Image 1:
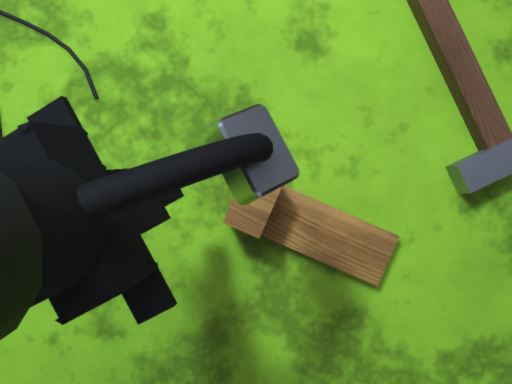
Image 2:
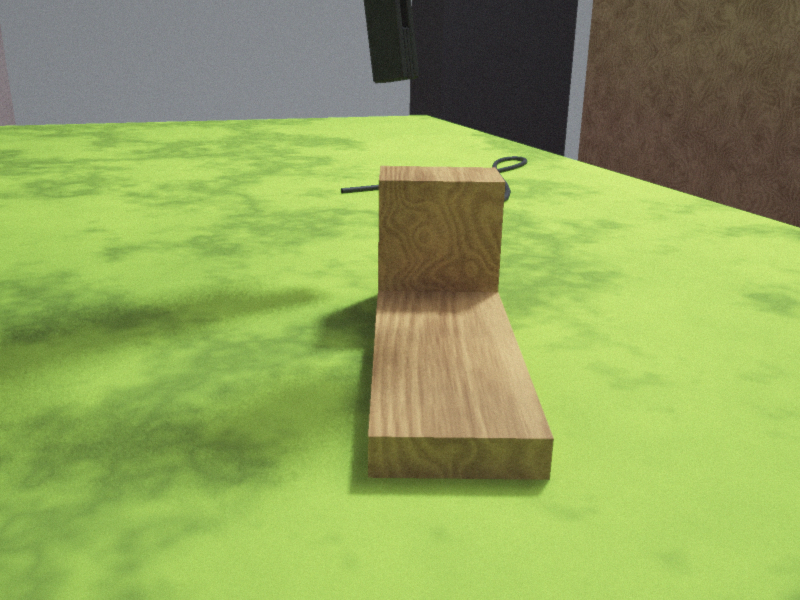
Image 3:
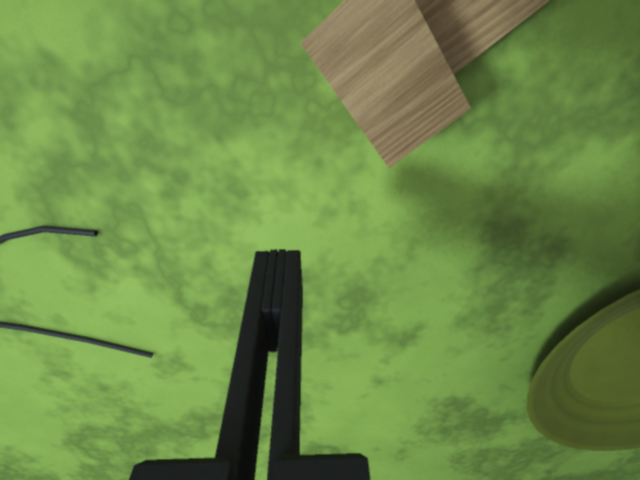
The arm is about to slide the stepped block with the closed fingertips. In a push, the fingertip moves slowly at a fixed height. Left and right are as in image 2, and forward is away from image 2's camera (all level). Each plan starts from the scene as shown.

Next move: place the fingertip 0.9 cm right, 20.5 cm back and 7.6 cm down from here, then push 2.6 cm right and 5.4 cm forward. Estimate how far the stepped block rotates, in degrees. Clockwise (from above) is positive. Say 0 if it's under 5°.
-11

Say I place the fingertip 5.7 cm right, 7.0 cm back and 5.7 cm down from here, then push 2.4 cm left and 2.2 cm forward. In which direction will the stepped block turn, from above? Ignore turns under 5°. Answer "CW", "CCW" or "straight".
CCW

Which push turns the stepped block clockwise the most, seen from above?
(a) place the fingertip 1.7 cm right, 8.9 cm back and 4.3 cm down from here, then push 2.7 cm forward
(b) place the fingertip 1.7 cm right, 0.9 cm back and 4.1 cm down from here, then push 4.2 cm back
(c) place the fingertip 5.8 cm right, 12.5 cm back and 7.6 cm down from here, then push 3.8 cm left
(c)
